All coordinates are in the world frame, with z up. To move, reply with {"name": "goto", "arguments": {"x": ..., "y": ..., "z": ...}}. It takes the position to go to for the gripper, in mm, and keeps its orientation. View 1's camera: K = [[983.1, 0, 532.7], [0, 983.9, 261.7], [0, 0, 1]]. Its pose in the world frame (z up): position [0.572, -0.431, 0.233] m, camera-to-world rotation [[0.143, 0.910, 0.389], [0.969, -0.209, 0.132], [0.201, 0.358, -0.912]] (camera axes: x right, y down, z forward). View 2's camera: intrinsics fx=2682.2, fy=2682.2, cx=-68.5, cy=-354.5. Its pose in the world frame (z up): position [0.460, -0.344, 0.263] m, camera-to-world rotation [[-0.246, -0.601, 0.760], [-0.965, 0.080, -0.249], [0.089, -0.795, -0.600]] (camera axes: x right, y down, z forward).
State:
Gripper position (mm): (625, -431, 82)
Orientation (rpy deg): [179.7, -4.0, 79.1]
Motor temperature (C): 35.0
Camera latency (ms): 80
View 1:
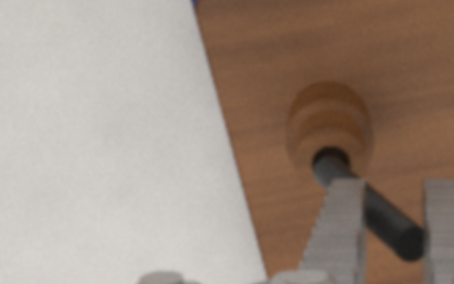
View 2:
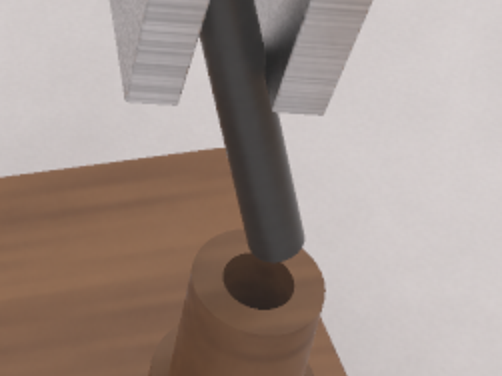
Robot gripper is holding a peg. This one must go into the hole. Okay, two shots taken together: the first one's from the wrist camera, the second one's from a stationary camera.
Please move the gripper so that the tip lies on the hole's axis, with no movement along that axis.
{"name": "goto", "arguments": {"x": 626, "y": -431, "z": 82}}
